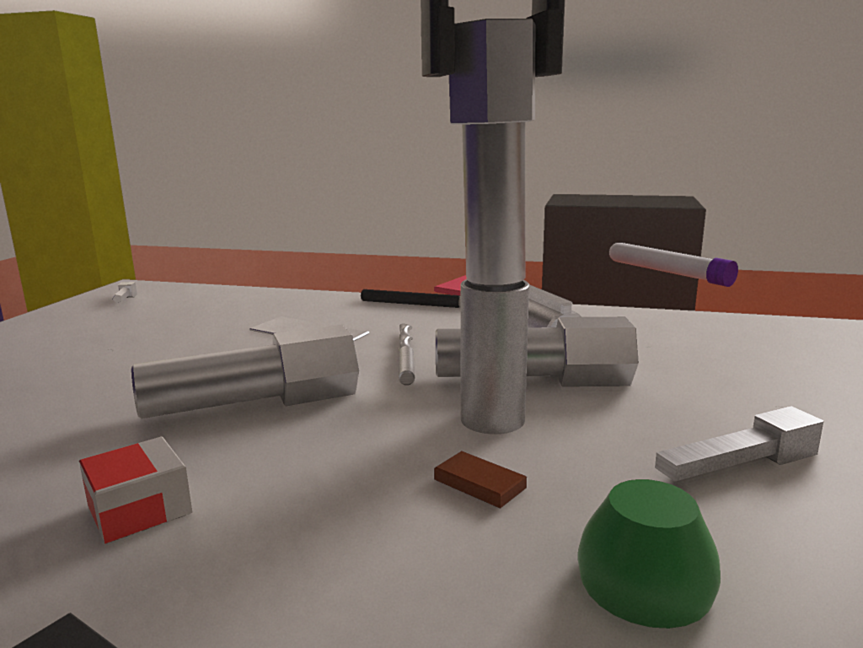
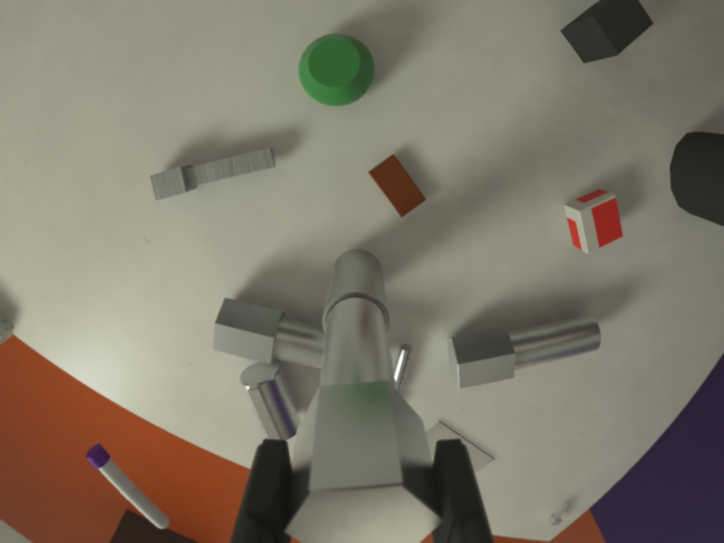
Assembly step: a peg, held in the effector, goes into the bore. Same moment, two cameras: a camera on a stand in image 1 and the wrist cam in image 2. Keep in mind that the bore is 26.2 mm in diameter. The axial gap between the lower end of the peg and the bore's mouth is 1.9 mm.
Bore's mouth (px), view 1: [494, 283]
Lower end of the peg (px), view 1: [495, 279]
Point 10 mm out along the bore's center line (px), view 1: [495, 260]
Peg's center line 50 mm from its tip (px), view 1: [494, 159]
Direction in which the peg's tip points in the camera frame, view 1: [0.04, 0.95, 0.31]
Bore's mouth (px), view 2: [355, 323]
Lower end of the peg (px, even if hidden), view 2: [355, 323]
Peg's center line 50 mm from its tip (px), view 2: [358, 395]
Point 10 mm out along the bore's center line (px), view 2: [355, 334]
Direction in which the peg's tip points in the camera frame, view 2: [-0.03, -0.34, 0.94]
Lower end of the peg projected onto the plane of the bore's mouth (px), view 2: [355, 321]
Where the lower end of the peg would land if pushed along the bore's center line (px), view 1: [495, 284]

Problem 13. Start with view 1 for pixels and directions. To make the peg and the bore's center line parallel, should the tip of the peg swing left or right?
Left

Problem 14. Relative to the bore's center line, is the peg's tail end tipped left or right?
Left

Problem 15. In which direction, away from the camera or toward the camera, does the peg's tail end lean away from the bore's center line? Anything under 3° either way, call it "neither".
neither

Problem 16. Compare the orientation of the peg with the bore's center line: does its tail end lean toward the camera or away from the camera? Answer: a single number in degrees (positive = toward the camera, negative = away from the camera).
1

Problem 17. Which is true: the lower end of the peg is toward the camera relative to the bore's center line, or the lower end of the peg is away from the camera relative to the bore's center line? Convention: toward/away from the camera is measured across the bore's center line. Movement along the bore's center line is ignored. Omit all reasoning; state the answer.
Toward

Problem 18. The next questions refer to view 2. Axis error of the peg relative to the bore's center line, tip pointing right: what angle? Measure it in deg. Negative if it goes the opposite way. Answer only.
-2

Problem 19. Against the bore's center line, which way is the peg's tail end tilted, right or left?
Right

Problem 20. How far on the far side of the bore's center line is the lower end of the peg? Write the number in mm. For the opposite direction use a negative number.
-1.2
